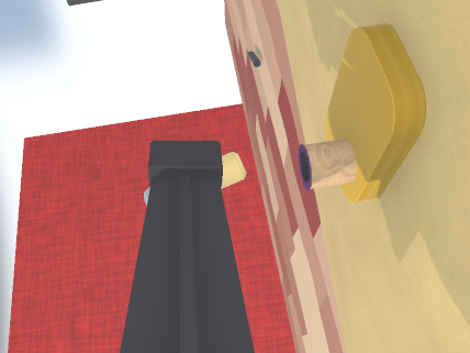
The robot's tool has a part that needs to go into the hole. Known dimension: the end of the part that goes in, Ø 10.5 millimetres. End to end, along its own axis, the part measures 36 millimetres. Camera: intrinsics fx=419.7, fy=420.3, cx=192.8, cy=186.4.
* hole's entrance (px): (304, 167)
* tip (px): (242, 163)
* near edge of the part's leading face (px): (242, 163)
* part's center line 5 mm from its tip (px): (229, 169)
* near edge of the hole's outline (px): (308, 167)
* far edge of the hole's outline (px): (301, 167)
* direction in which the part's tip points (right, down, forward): [0.91, -0.40, -0.14]
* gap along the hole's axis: 21 mm
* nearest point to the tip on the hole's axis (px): (244, 176)
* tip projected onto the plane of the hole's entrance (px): (302, 154)
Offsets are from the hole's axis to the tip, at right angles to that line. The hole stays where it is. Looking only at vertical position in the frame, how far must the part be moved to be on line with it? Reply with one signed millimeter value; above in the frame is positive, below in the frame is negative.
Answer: -5 mm
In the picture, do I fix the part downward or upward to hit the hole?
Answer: Fix it downward in the picture.
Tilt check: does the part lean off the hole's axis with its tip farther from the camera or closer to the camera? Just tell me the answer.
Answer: closer
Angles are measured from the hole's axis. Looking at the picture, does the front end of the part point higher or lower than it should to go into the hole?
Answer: higher
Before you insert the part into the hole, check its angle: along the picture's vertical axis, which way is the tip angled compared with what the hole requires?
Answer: Up
